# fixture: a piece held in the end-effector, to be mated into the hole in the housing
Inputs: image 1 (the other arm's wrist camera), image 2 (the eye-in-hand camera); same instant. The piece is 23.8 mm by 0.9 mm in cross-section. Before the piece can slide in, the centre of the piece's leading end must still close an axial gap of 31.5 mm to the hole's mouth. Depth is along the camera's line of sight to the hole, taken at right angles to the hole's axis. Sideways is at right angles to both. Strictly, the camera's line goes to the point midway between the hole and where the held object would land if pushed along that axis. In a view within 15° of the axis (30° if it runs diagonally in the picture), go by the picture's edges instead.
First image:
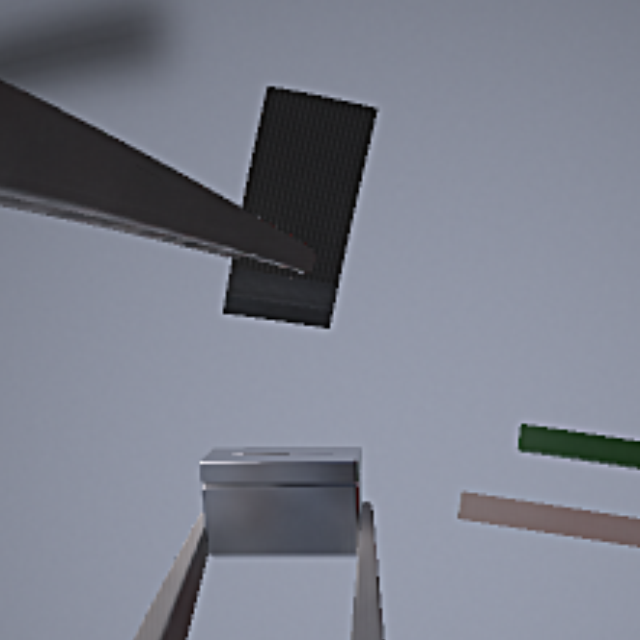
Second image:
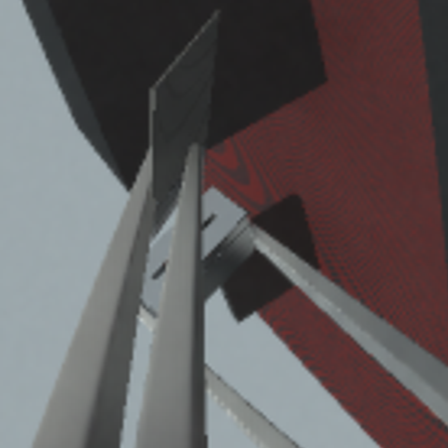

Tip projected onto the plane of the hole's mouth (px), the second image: [200, 254]
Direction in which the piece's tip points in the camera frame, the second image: [-0.17, 0.60, 0.78]
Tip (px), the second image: [178, 200]
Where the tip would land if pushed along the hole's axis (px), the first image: [281, 459]

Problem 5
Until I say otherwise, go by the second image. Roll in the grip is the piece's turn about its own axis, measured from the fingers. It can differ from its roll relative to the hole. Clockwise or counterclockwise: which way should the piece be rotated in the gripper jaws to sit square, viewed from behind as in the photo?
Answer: Counterclockwise

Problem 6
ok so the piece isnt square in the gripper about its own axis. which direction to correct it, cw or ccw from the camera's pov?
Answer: ccw

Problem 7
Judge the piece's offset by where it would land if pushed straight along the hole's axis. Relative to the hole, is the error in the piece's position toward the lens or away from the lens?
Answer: Toward the lens
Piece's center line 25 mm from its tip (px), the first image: [298, 208]
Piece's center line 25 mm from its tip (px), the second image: [181, 133]

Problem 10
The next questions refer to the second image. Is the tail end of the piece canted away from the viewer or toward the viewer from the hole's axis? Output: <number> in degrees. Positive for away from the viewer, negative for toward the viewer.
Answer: 2

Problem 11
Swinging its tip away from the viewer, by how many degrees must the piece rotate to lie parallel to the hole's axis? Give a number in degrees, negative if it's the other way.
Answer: 2

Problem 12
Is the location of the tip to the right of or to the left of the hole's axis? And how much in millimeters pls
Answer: Right, 3.0 mm

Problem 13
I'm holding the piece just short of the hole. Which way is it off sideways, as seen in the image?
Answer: Right.
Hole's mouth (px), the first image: [281, 453]
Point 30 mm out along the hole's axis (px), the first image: [276, 325]
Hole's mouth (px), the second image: [184, 246]
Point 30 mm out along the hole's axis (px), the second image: [162, 194]

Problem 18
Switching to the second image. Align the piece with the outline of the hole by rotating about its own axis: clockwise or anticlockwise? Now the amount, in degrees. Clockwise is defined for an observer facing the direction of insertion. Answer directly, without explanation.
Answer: Clockwise, 15°

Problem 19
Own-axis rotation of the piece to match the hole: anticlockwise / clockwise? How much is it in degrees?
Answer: Clockwise, 15°
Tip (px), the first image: [276, 320]

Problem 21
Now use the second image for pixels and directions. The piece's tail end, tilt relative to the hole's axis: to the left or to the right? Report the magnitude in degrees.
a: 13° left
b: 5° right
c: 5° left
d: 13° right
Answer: d

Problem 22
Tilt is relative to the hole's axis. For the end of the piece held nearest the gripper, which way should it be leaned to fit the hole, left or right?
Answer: left
